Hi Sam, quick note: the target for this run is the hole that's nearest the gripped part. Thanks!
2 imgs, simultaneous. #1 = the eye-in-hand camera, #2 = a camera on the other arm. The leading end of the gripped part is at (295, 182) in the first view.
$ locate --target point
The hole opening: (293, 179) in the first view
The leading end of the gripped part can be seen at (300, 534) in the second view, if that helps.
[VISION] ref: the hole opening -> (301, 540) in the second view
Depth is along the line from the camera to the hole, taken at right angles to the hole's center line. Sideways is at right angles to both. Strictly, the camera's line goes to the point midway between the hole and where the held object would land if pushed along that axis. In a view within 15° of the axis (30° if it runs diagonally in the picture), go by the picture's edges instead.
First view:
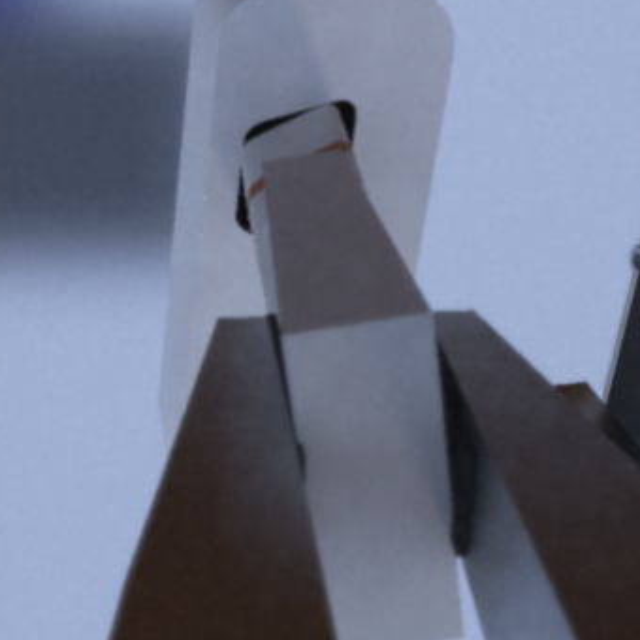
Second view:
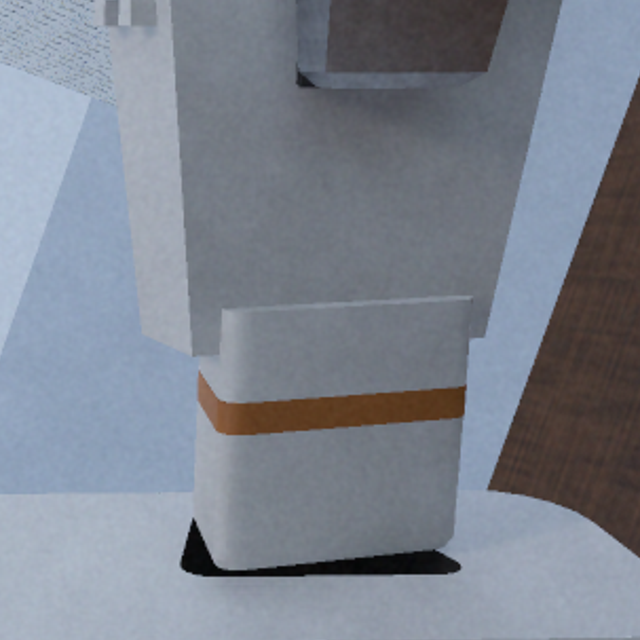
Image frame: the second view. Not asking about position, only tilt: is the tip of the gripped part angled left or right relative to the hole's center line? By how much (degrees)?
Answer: right, 1.2°
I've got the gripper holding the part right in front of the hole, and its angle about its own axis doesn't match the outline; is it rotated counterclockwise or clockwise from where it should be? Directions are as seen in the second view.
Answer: It's rotated 13.6° counterclockwise from where it should be.
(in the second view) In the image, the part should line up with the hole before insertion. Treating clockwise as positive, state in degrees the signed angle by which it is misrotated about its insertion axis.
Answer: -13.6°
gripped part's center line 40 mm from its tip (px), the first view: (361, 432)
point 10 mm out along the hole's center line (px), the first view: (312, 227)
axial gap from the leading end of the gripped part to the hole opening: 0.5 mm
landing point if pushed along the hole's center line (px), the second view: (300, 541)
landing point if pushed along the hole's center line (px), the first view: (294, 180)
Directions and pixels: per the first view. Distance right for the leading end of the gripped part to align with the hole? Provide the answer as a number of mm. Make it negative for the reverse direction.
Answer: 0.0
